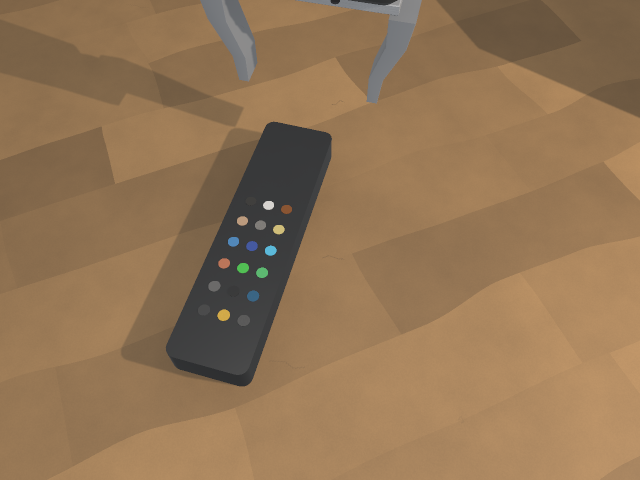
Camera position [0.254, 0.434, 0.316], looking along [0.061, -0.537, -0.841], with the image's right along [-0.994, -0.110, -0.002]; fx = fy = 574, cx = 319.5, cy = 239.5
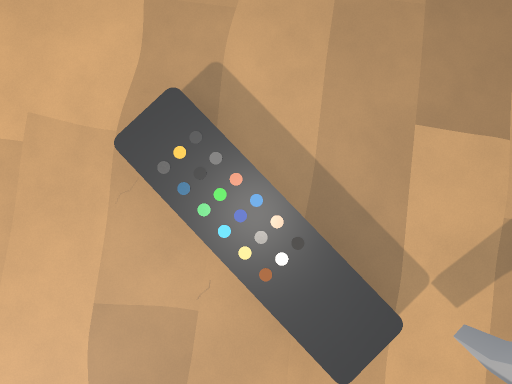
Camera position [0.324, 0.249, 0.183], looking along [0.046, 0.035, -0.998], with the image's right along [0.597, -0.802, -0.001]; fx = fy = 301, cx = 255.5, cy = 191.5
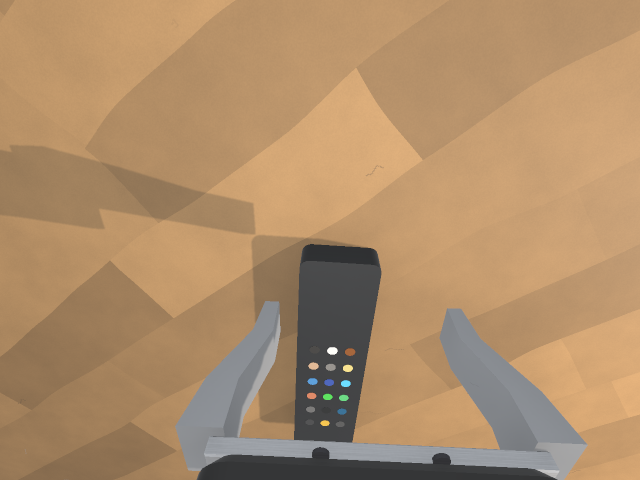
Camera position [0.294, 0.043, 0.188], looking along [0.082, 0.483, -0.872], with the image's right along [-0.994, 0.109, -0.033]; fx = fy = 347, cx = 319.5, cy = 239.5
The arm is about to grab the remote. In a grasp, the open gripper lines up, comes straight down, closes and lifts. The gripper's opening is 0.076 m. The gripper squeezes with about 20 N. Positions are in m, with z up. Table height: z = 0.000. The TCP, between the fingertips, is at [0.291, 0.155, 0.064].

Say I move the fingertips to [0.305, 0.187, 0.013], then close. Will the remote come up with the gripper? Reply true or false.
true
